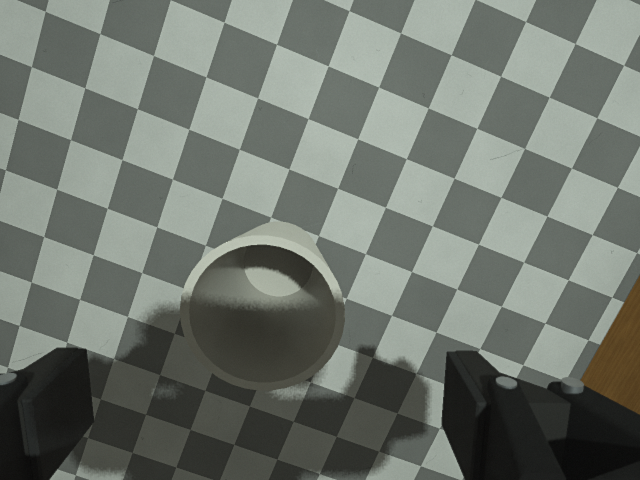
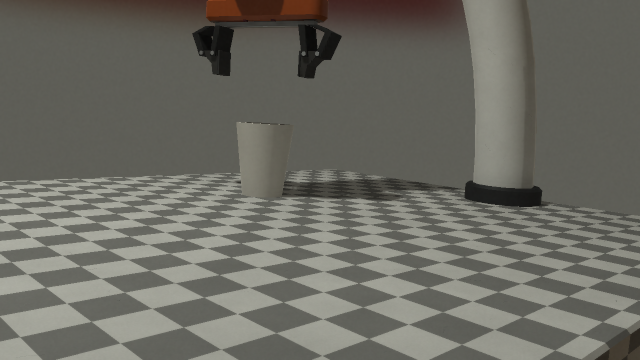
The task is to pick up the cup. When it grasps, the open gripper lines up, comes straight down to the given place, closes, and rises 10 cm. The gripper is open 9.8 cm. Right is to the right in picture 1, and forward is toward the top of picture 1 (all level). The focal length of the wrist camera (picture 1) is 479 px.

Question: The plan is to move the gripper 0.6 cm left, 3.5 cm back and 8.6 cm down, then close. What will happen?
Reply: It slips out as the fingers close.

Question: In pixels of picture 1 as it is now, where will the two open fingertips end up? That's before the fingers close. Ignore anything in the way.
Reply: (171, 358) and (380, 359)

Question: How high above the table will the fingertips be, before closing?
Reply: 4.4 cm
